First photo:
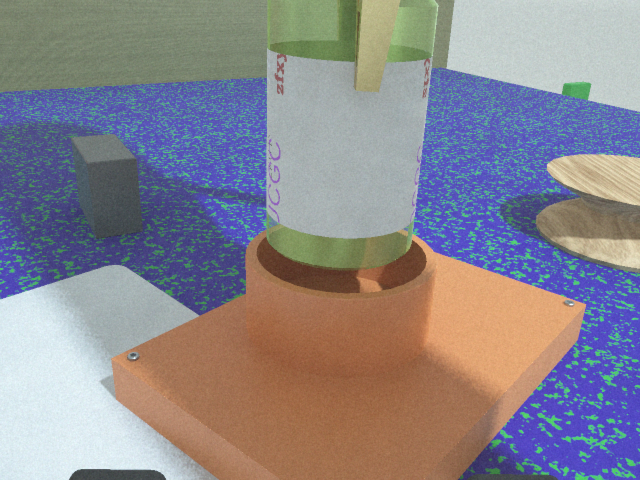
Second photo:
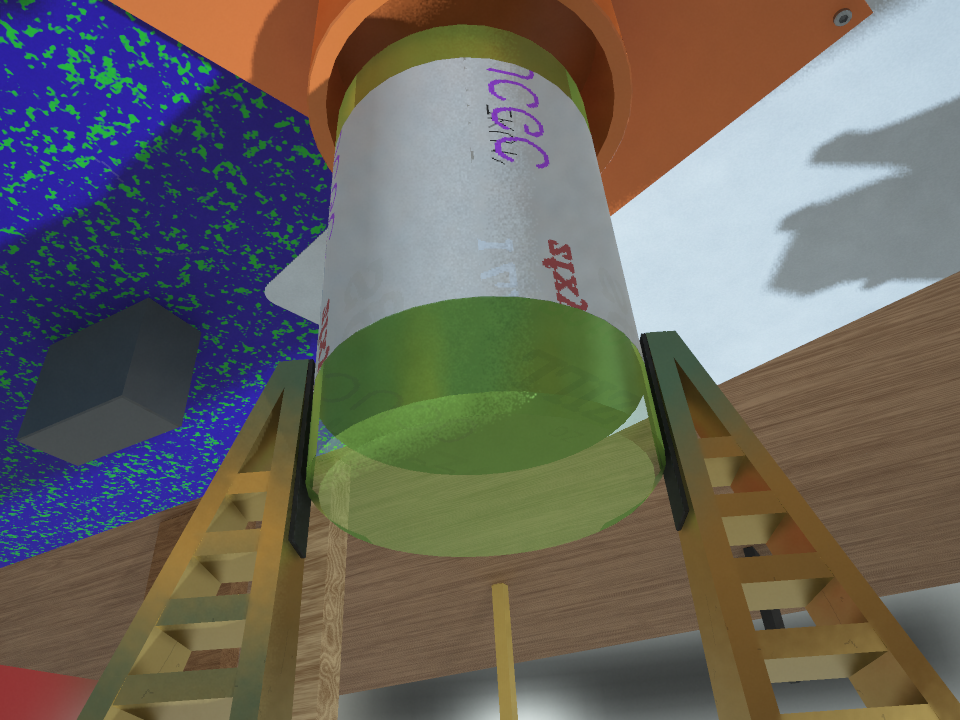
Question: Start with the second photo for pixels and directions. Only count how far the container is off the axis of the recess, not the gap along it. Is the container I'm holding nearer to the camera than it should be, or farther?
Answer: It's farther than it should be.
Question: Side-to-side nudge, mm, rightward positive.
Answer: 2.2 mm
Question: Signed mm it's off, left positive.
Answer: 2.2 mm
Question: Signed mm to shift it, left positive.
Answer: -2.2 mm
